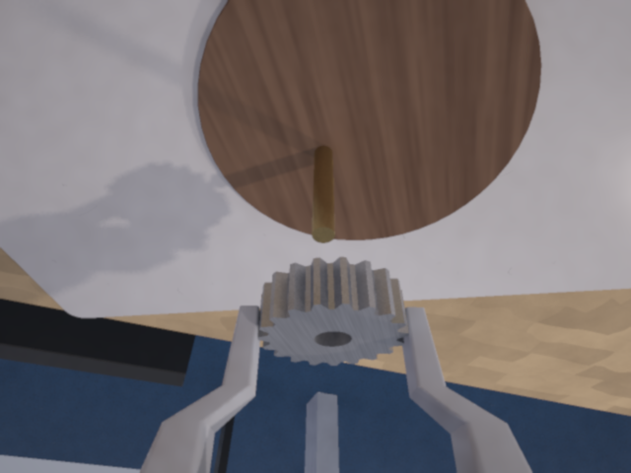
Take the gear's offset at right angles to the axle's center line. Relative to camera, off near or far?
Far
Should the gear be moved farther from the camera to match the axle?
No
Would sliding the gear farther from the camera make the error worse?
Yes
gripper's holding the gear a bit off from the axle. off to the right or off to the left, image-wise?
to the right
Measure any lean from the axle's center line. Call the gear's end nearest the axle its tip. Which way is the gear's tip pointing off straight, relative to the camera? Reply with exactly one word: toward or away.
toward
